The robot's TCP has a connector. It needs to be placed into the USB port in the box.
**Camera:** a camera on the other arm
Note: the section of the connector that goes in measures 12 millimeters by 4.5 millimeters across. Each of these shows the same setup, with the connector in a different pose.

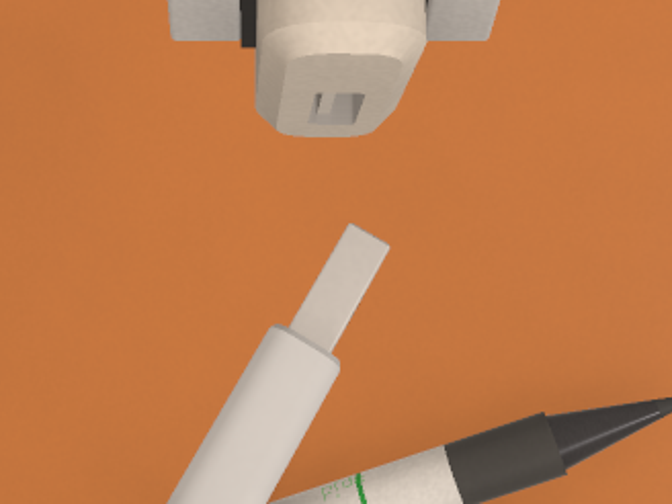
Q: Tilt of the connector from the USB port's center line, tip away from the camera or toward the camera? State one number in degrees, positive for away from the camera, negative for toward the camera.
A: 9

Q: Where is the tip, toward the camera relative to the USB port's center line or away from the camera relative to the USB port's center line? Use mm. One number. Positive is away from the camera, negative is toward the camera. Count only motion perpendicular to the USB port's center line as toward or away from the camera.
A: -3.2

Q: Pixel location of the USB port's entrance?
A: [335, 109]

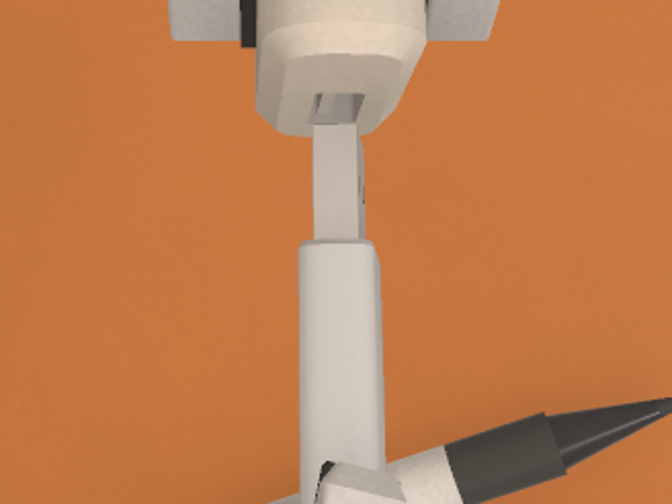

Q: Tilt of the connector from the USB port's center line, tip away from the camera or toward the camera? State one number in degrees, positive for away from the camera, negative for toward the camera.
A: 0

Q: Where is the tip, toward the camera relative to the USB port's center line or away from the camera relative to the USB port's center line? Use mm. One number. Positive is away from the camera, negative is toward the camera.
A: 2.0

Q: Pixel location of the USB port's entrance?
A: [335, 109]

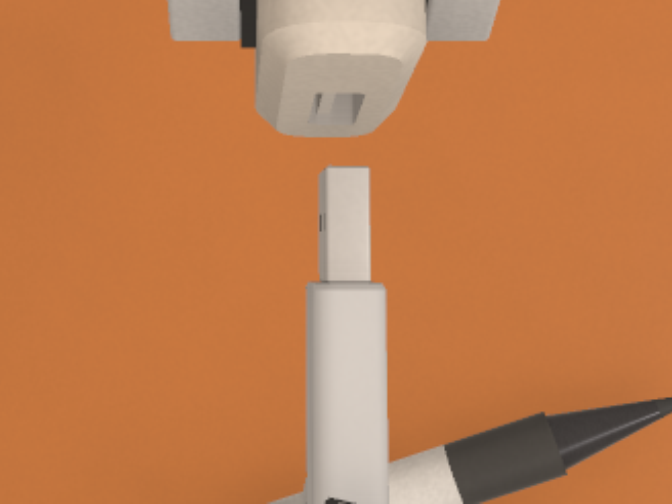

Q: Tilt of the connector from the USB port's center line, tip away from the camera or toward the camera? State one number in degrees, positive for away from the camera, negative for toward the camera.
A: -9

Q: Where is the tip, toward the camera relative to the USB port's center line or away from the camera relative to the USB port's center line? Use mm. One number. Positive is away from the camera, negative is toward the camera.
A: 7.6

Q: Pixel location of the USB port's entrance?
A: [335, 109]

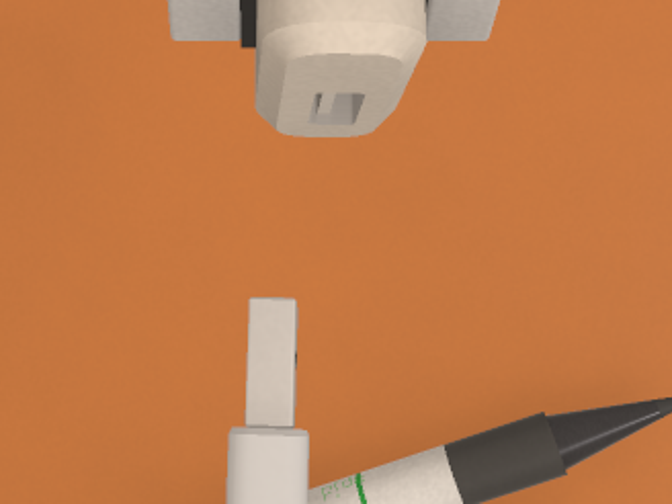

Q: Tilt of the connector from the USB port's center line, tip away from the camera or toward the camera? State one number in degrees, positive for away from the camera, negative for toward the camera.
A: -2

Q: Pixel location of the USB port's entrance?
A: [335, 109]

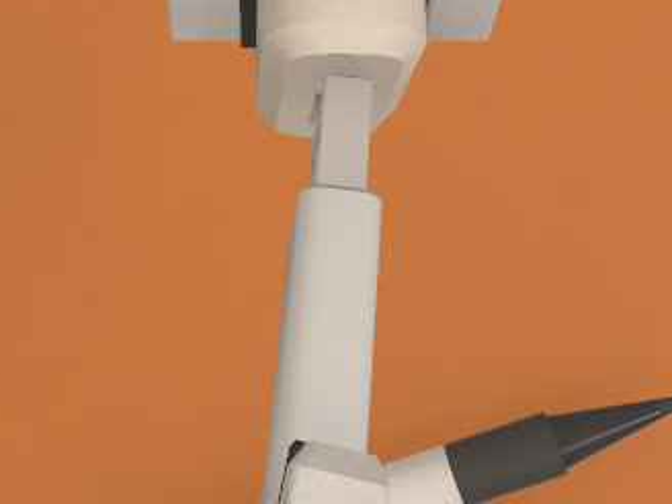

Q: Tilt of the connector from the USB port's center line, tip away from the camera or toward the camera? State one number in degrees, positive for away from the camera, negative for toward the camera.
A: 13

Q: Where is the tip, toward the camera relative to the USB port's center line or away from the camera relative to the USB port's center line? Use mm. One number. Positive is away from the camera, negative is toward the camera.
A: -10.0

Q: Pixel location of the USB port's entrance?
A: [335, 109]

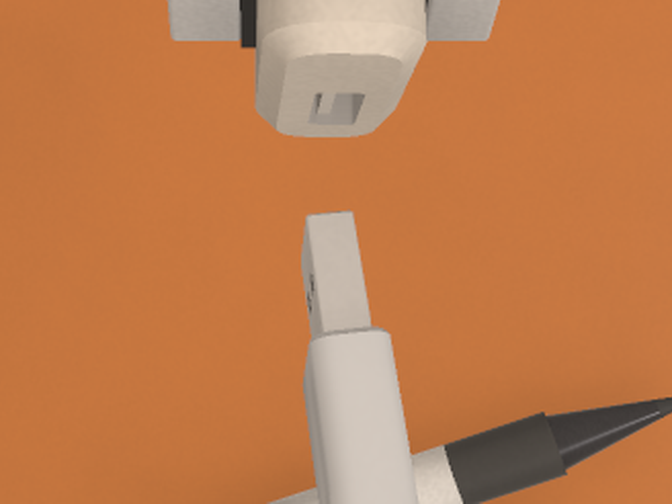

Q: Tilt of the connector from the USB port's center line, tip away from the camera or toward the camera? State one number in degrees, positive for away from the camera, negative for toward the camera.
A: 12

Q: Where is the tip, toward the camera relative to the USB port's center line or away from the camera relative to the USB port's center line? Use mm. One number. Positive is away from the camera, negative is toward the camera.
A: -4.0

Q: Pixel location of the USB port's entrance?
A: [335, 109]

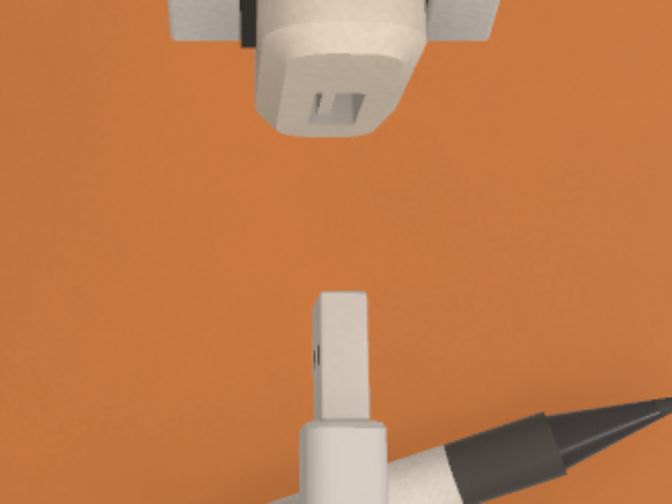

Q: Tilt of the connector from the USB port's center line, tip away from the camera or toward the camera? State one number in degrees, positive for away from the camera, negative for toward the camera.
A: 0

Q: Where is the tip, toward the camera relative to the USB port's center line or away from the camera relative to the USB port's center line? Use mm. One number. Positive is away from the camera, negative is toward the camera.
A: 0.0

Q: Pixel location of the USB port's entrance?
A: [335, 109]

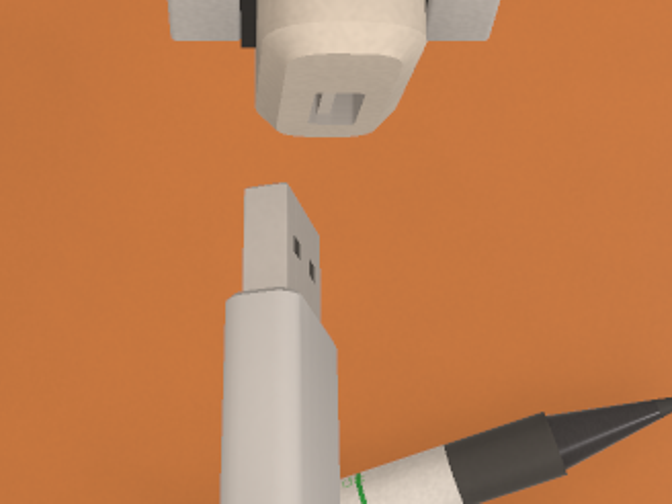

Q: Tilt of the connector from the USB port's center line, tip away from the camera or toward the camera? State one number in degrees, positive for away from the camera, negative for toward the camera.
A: 18

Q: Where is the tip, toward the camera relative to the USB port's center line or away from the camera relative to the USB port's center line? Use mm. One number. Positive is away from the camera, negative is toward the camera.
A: 0.4

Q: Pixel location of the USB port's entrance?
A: [335, 109]
